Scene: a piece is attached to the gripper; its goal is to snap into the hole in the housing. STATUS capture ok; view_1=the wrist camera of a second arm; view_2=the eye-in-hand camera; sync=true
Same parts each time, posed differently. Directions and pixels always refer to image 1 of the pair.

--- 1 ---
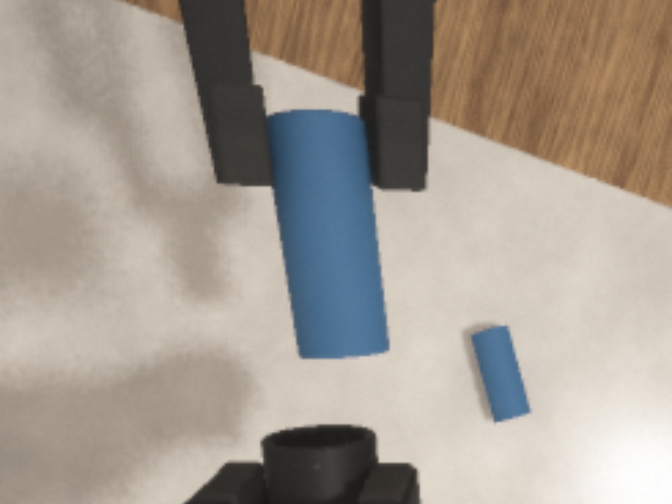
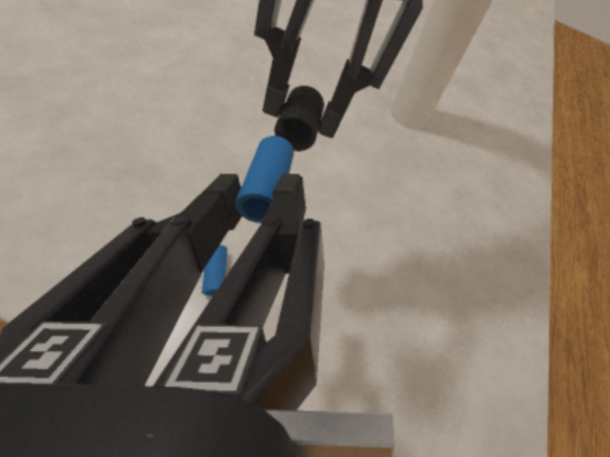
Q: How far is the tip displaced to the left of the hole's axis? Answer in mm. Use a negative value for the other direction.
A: -7.8

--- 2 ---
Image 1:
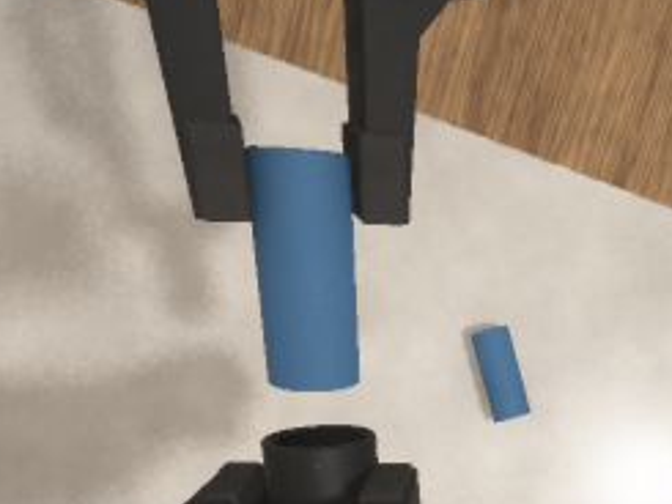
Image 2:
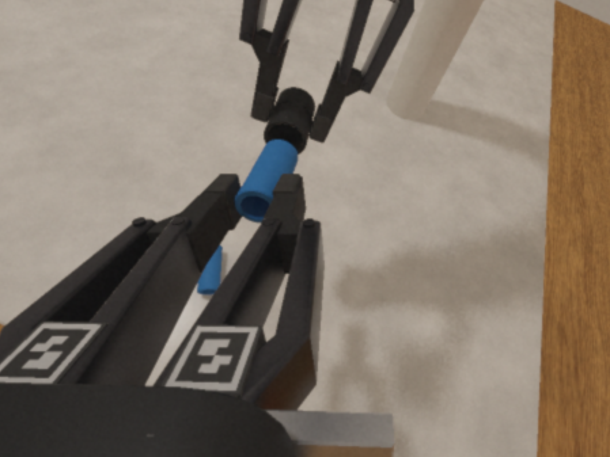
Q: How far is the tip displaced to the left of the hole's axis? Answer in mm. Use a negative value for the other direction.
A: -0.3
